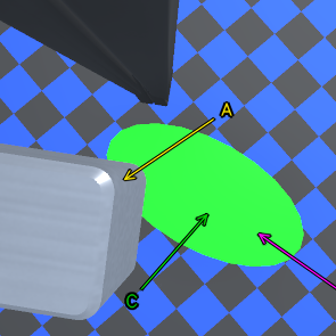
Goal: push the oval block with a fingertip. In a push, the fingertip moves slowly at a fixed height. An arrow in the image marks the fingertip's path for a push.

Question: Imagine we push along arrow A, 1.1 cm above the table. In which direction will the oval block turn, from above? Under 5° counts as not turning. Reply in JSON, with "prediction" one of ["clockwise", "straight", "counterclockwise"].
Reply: {"prediction": "counterclockwise"}
